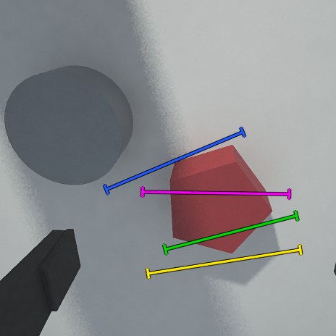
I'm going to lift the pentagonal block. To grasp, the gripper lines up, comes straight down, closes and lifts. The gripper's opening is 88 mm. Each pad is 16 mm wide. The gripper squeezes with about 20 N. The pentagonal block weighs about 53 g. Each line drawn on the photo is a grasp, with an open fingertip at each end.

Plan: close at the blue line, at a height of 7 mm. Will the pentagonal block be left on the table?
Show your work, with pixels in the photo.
Open fingertips: (106, 189) and (242, 132)
Way in: clear.
The fingers overlap it by 19 mm from their tips.
They meet a corner or a slope.
That's too steep for friction to hold.
Answer: Yes.
